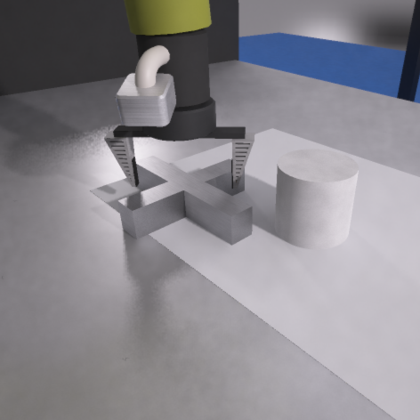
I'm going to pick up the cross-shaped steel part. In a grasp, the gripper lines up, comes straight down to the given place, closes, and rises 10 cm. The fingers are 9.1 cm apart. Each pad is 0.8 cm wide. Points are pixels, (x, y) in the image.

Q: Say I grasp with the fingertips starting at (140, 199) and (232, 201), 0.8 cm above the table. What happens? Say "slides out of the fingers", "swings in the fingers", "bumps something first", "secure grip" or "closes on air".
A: secure grip
